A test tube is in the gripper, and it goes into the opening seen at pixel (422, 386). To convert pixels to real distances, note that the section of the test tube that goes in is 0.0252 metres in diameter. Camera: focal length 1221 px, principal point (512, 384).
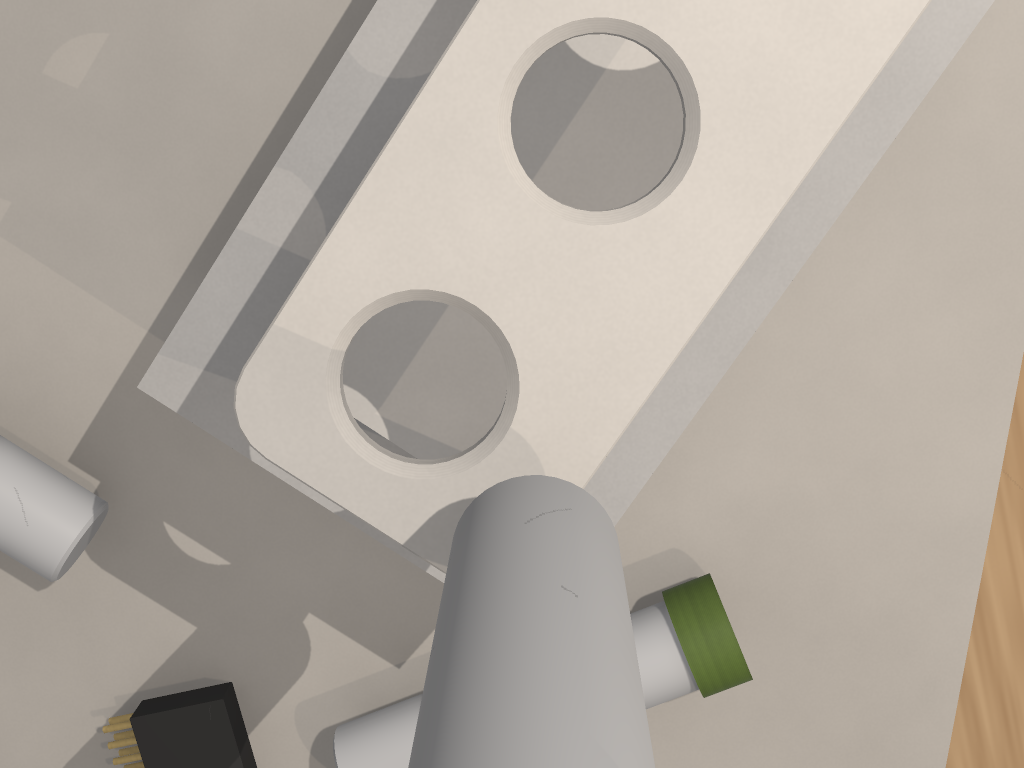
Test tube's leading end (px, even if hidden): (535, 552)
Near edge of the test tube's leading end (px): (547, 482)
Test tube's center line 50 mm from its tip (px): (532, 721)
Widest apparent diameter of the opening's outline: 169 px
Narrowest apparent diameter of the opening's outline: 164 px
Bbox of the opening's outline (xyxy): [338, 302, 506, 467]
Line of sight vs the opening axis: 13°
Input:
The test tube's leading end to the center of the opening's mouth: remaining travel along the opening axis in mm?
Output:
Hard to tell from nearly end-on: probably 5 to 26 mm. A look from the side would settle it.
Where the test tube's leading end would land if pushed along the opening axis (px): (535, 523)
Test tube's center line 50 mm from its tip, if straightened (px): (537, 703)
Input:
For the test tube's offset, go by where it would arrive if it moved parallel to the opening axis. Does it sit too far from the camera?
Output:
Yes.
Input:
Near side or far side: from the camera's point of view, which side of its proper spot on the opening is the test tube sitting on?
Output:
Far side
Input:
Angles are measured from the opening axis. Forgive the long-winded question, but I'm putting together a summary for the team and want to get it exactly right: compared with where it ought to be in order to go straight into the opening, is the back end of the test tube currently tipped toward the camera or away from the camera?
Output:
Away
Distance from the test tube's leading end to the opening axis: 28.9 mm
